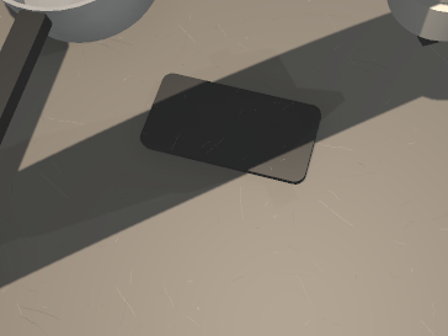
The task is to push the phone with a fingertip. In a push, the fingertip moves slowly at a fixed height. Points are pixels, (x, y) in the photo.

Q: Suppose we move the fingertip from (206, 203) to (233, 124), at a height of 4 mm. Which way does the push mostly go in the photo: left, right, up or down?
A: up

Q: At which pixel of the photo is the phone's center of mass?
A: (231, 126)

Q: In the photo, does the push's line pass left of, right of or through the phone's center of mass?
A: Through it

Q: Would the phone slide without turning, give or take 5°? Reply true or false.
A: true
